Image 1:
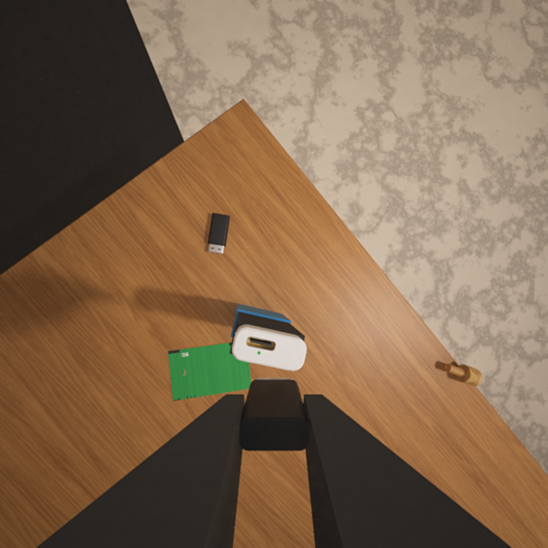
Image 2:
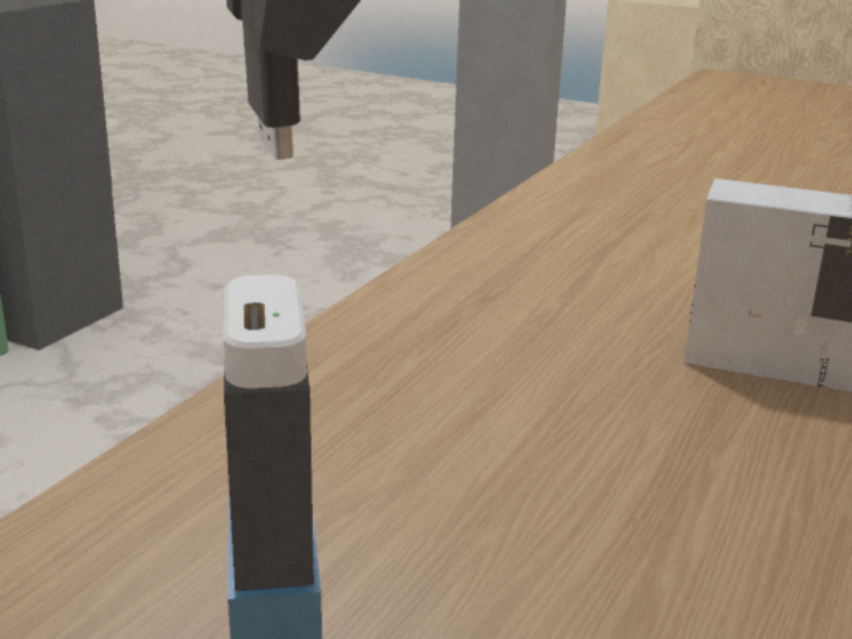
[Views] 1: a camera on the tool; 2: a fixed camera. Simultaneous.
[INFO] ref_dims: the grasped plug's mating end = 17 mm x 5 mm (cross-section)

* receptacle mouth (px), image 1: [261, 343]
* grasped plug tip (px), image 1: [273, 383]
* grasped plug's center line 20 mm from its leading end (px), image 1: [273, 401]
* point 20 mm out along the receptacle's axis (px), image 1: [263, 352]
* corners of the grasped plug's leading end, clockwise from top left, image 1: [254, 377], [293, 377], [293, 389], [254, 389]
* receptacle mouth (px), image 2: [254, 316]
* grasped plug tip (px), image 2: [275, 146]
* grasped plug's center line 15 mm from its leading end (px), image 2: [272, 88]
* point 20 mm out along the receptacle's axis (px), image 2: [251, 243]
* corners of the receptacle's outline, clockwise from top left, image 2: [243, 303], [264, 302], [266, 329], [243, 330]
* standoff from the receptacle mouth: 44 mm
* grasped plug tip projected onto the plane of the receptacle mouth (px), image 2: [280, 308]
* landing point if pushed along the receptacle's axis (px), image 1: [265, 356]
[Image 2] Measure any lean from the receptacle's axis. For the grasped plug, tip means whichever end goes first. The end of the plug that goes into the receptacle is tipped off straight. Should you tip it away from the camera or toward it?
toward
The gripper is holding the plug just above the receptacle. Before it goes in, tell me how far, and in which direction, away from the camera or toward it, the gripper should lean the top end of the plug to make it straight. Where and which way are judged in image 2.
7 degrees, away from the camera
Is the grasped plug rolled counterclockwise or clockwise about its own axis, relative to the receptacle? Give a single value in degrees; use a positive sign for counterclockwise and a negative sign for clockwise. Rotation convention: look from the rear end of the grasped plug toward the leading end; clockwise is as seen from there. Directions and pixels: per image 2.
13
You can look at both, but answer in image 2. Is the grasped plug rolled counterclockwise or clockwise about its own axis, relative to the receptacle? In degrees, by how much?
counterclockwise, 13 degrees
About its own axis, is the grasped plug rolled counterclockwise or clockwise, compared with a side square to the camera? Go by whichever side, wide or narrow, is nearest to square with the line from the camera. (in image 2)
counterclockwise
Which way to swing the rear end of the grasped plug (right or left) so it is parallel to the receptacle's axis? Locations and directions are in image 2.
right
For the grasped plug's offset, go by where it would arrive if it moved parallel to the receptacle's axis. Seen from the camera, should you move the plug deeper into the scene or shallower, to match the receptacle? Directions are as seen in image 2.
Shallower
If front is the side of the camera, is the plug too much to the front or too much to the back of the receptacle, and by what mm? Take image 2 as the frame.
Too much to the back, 4 mm.
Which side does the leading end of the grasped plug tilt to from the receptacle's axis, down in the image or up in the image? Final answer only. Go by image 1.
down
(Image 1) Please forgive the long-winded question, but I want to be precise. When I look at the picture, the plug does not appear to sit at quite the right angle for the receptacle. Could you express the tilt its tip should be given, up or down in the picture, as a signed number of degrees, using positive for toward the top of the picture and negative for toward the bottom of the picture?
+3°
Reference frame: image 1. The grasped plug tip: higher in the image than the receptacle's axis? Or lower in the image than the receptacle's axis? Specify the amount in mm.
lower, 8 mm
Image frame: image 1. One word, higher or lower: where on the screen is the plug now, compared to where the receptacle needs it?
lower
